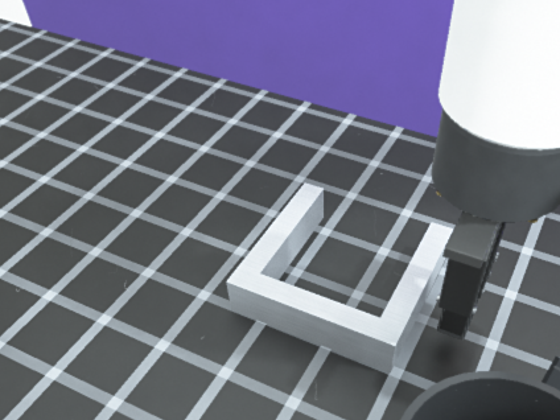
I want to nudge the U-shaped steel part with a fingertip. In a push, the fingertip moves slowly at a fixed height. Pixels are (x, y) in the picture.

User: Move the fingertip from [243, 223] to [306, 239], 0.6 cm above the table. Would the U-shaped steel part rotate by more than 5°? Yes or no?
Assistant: Yes
